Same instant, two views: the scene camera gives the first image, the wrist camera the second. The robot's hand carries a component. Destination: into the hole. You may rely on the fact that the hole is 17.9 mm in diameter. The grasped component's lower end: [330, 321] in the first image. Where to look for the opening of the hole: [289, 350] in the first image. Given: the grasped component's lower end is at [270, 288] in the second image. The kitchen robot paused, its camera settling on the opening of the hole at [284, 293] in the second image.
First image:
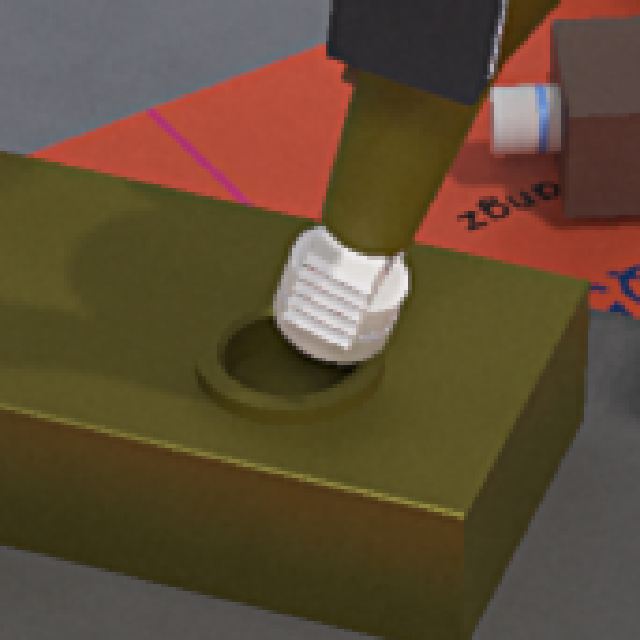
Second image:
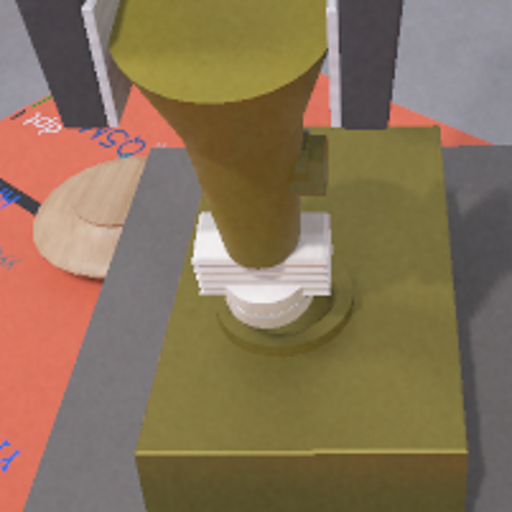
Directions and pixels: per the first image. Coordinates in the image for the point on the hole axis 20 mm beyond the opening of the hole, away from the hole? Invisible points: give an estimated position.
[288, 229]
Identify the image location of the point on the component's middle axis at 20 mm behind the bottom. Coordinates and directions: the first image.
[372, 211]
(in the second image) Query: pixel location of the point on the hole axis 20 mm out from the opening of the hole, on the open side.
[277, 211]
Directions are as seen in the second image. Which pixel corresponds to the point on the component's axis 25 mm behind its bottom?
[257, 211]
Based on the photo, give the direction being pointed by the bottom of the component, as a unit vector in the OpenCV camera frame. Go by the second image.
[0.00, 0.68, 0.73]
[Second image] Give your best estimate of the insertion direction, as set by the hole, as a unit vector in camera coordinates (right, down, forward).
[0.01, 0.87, 0.50]
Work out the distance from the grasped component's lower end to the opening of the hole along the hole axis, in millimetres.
8
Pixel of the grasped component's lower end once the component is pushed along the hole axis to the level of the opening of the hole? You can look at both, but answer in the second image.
[273, 319]
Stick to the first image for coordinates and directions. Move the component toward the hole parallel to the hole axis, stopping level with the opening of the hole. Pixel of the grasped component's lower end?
[330, 366]
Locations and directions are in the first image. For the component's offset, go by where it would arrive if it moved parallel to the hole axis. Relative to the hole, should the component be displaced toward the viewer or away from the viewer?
Away from the viewer
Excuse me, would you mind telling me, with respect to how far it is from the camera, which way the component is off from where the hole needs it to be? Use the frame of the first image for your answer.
Too near the camera
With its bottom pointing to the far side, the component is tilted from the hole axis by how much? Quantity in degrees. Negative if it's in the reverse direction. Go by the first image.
+6
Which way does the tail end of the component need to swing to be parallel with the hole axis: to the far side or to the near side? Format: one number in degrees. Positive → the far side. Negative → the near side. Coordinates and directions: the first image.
+6
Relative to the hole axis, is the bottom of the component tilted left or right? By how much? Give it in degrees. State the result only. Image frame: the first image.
16° left
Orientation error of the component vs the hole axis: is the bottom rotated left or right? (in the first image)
left
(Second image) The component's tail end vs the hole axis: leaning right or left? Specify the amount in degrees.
2° left
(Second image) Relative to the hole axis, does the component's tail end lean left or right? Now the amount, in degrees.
2° left
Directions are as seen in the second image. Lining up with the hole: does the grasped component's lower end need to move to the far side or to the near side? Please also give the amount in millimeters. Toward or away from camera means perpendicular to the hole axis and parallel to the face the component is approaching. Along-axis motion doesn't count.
6 mm to the far side
